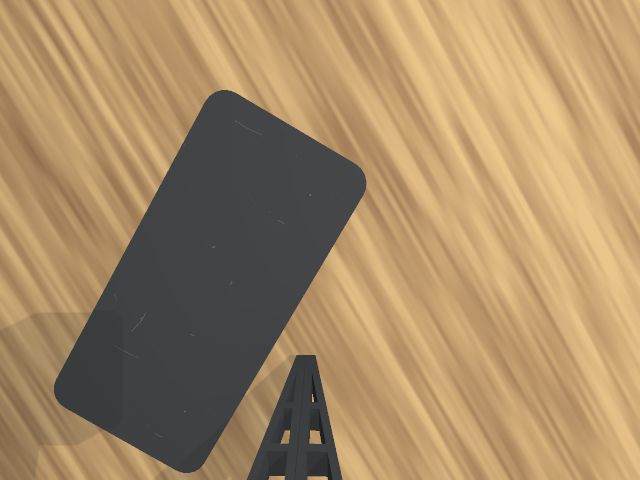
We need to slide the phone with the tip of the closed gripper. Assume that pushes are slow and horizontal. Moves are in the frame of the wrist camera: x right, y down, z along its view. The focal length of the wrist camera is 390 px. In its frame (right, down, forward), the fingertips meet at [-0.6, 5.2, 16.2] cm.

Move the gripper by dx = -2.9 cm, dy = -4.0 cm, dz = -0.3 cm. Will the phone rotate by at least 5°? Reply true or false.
true

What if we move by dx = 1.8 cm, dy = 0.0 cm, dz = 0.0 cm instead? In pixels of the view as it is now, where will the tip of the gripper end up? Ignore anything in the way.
[350, 364]

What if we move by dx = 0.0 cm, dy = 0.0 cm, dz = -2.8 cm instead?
[303, 390]

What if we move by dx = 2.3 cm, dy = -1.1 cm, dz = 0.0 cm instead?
[361, 338]
